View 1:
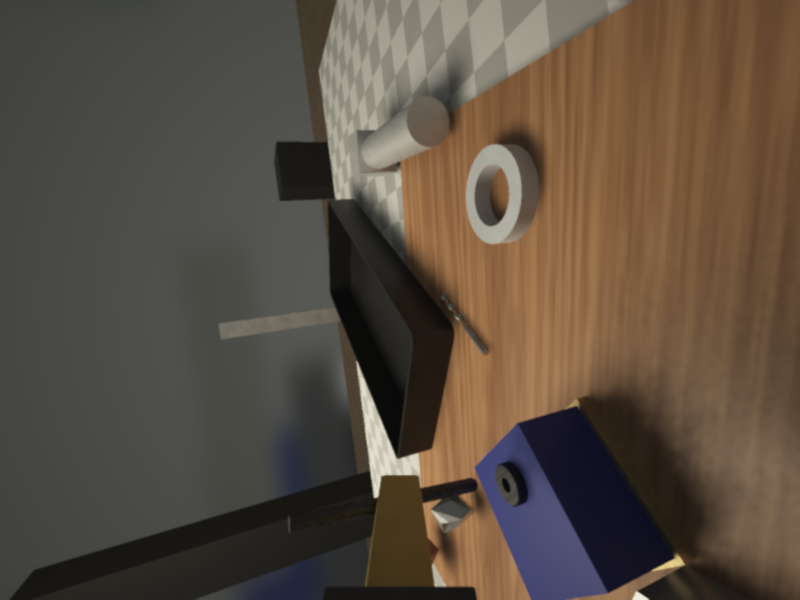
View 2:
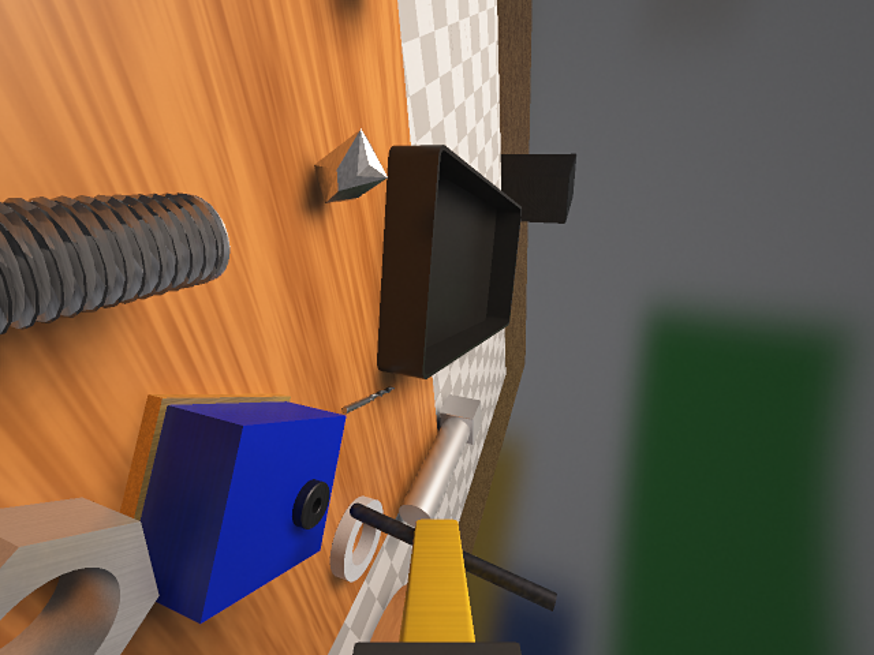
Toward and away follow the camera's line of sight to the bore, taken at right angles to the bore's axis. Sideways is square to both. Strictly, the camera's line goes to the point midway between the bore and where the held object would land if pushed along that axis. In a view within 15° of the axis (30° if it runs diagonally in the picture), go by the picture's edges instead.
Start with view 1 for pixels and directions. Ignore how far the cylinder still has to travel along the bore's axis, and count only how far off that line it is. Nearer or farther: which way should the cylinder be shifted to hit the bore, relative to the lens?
Nearer
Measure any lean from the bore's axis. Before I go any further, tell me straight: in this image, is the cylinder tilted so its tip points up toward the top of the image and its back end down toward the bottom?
No
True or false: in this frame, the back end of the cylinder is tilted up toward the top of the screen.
True
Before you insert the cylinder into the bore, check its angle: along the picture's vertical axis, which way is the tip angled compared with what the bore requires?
Down
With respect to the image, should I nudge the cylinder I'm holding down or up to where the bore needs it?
down
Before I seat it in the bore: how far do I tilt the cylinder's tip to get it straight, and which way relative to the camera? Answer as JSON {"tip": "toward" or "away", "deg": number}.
{"tip": "toward", "deg": 7}
